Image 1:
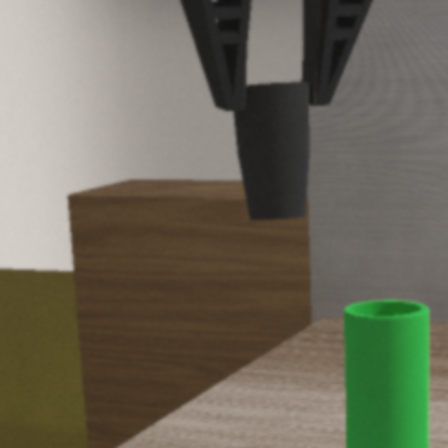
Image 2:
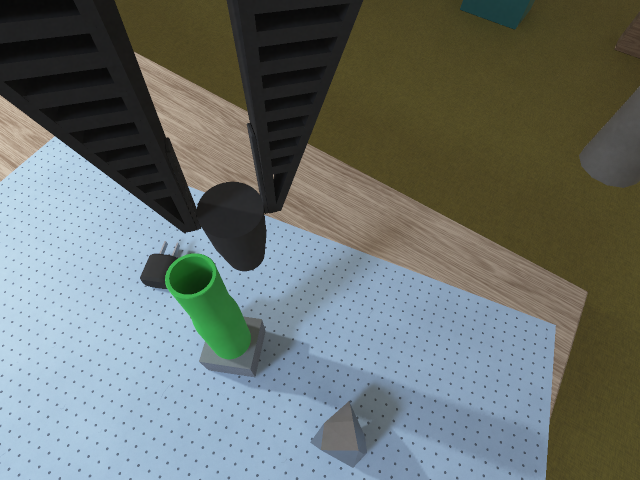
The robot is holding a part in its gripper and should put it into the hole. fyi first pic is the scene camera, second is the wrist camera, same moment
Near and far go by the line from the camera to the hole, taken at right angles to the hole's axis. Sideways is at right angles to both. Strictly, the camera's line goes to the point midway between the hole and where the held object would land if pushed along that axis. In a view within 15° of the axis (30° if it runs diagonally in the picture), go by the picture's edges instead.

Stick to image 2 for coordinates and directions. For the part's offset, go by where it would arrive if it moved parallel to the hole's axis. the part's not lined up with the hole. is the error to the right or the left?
to the right
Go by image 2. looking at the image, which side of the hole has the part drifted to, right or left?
right
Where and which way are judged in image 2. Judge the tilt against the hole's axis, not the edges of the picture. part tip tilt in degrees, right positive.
2
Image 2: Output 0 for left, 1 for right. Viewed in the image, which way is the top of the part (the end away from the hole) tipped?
0
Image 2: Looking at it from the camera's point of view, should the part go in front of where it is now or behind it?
behind
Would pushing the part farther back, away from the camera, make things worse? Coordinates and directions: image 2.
No
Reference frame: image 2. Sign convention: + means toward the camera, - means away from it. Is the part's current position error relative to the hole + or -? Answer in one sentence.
The error is +.
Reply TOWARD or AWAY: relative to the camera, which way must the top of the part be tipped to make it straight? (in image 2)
AWAY
